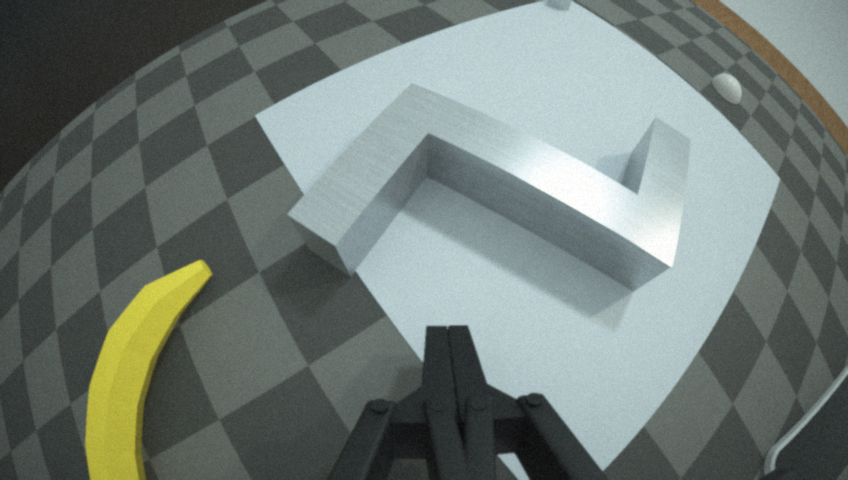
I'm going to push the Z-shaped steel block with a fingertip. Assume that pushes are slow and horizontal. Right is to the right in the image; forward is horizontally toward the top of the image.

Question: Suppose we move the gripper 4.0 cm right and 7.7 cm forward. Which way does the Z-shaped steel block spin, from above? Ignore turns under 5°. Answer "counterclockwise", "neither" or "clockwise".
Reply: neither

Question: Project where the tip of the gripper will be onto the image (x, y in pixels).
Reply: (527, 173)

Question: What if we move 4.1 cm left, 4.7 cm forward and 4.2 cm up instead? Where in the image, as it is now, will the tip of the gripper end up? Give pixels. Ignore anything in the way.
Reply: (321, 167)
